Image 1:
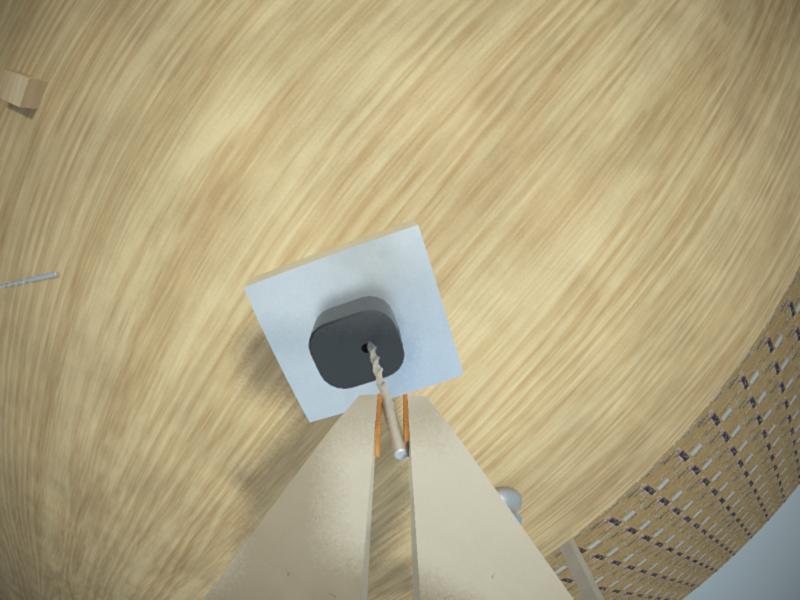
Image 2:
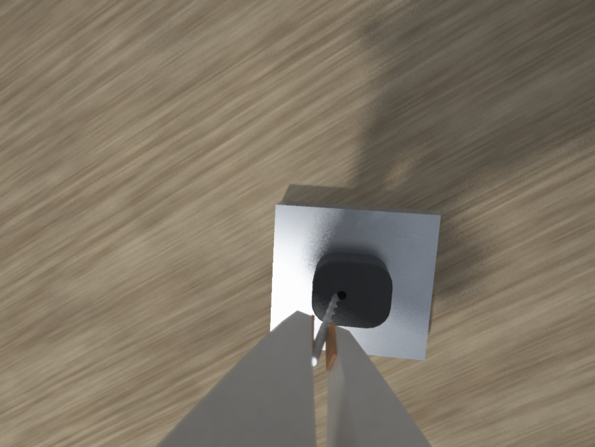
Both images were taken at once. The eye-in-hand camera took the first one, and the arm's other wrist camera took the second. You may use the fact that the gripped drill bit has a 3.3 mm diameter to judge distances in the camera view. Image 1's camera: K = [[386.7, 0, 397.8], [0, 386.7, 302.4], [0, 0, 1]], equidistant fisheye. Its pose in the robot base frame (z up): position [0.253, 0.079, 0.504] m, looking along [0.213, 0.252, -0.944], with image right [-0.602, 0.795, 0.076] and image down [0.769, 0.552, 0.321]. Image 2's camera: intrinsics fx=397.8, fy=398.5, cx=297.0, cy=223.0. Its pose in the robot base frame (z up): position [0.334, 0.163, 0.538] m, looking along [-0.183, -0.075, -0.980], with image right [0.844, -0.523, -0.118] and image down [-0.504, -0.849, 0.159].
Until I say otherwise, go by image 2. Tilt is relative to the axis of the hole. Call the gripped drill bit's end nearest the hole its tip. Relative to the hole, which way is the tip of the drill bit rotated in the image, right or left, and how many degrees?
Right, 5 degrees
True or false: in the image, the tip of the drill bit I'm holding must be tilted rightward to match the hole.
False
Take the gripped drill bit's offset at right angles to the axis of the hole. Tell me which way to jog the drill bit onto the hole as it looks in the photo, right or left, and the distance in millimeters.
Right, 2.3 millimeters
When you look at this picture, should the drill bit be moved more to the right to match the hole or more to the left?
right
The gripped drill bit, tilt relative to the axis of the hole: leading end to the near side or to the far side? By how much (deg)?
Far side, 2°
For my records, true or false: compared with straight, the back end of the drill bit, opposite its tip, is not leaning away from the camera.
True
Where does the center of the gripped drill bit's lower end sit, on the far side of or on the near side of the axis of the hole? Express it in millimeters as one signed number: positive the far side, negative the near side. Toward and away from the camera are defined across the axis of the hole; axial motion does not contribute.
0.9
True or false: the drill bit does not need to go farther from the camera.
True
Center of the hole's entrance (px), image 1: (366, 348)
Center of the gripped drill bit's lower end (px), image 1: (371, 344)
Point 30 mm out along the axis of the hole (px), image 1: (366, 391)
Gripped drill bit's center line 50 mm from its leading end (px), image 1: (393, 427)
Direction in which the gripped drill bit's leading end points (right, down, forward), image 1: [-0.17, -0.32, 0.93]
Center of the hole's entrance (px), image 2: (341, 295)
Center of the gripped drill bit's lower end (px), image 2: (336, 297)
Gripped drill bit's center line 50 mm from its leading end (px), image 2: (318, 345)
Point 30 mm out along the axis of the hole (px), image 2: (341, 324)
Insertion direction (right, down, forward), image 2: [0.12, -0.16, 0.98]
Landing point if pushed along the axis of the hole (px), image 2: (336, 296)
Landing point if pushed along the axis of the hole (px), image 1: (371, 344)
